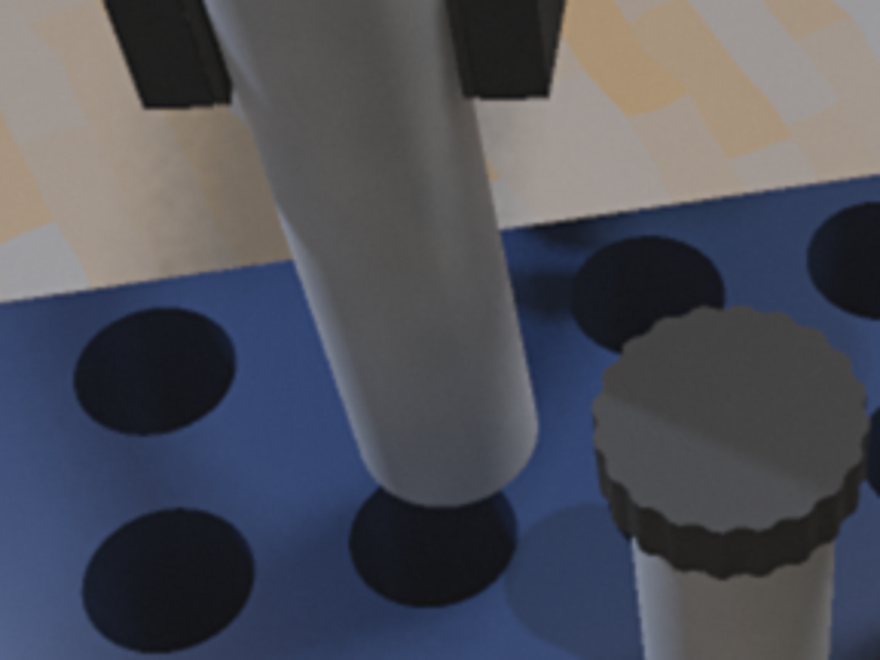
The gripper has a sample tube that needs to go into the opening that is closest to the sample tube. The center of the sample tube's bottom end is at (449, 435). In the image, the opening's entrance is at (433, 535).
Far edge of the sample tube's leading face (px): (433, 372)

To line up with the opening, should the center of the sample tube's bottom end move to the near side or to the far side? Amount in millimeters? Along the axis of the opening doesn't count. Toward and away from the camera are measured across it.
0.1 mm to the near side
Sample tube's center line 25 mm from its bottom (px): (420, 326)

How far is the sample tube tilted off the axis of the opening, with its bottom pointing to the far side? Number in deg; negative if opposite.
1

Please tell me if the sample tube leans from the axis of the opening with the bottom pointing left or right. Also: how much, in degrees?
1° right

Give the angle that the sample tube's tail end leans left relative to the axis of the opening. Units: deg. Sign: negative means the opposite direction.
1
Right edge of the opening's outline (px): (516, 516)
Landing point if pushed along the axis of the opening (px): (471, 526)
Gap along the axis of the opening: 23.7 mm
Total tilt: 1°
